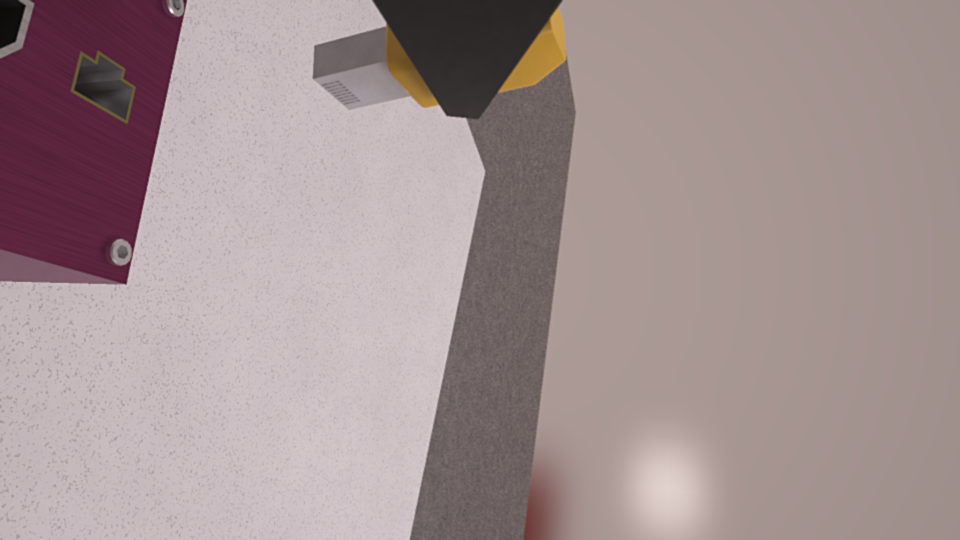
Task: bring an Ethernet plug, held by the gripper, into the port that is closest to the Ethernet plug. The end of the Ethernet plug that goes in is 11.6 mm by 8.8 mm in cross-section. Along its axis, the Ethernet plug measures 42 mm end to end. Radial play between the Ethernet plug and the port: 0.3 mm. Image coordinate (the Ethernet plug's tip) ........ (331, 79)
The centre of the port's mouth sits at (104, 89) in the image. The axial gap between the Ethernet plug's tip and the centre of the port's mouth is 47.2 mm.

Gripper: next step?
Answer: Swing the Ethernet plug's back end 8 degrees toward the bottom of the picture, pivoting on its leading end. Move the Ethernet plug 0.16 cm toward the top of the picture and 0.42 cm toward the viewer. Then guide it straight in.
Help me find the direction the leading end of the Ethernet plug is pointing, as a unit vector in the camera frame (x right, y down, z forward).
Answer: [-0.94, 0.11, 0.33]
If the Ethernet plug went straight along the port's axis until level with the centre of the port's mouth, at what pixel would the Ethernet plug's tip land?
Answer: (123, 95)
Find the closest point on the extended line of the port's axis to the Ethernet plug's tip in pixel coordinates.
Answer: (318, 70)
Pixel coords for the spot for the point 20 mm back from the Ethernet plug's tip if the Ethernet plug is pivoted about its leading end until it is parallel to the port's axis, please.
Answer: (434, 70)
